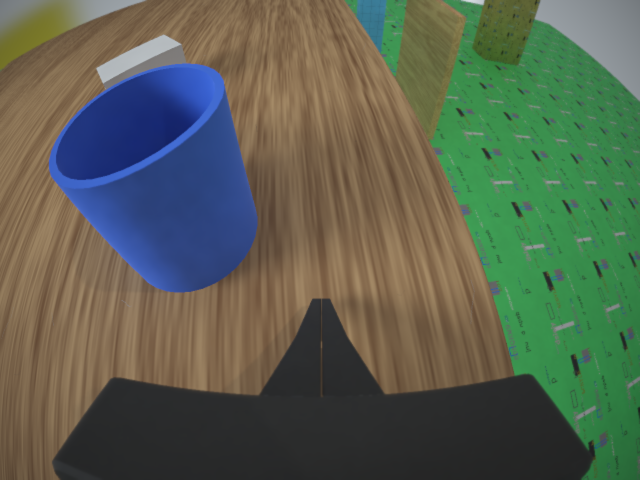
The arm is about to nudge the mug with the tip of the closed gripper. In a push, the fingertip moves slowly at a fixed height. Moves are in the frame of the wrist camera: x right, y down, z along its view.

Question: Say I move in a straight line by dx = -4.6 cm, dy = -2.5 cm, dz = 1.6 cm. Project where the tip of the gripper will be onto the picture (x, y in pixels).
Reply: (225, 241)

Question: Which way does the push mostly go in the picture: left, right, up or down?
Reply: left

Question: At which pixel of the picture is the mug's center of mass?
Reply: (163, 182)

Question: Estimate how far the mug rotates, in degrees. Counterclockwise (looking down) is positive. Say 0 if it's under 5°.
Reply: 0

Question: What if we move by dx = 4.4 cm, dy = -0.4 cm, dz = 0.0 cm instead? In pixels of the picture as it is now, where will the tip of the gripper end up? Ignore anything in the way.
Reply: (421, 290)
